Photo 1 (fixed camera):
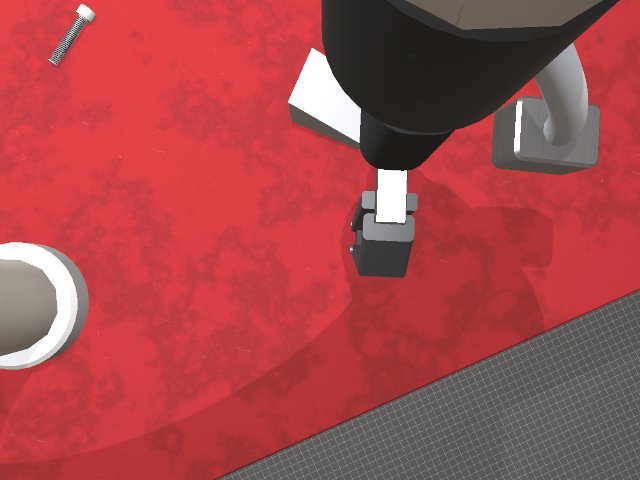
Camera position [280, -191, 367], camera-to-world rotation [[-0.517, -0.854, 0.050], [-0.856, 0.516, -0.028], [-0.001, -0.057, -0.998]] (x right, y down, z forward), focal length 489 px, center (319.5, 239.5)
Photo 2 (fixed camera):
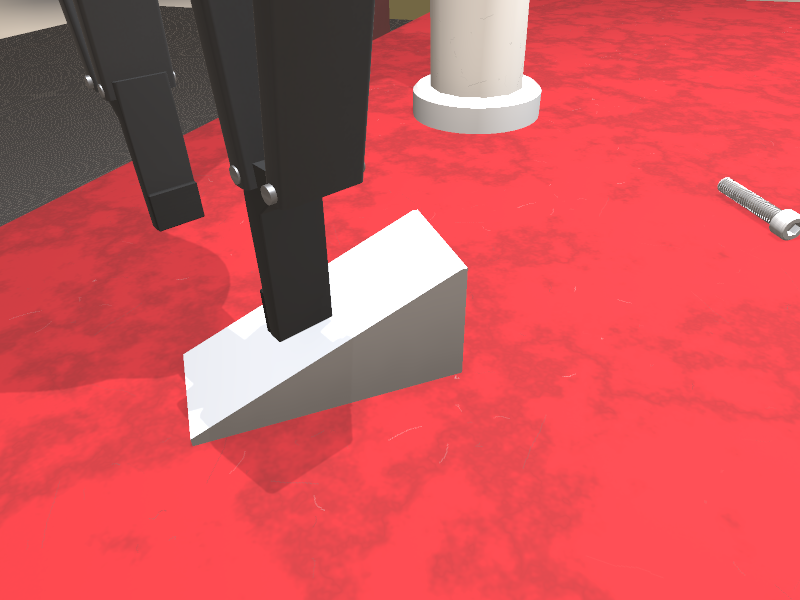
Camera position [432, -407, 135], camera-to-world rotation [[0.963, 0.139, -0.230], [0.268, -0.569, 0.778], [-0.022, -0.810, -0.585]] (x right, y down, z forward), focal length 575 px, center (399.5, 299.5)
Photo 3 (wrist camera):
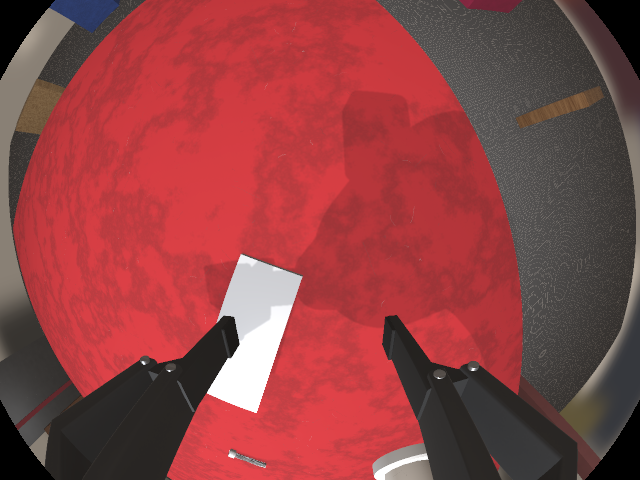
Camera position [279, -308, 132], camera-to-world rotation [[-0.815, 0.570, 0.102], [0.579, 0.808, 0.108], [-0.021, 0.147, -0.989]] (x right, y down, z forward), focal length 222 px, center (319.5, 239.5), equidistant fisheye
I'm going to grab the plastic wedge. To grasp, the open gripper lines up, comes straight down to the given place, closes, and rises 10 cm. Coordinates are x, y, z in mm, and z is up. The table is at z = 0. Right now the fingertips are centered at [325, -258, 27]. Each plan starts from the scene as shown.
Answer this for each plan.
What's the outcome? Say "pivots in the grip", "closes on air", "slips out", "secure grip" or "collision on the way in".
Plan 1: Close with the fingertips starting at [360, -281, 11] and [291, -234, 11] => collision on the way in
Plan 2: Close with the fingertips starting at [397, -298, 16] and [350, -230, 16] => secure grip
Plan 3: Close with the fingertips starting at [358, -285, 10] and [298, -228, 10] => collision on the way in
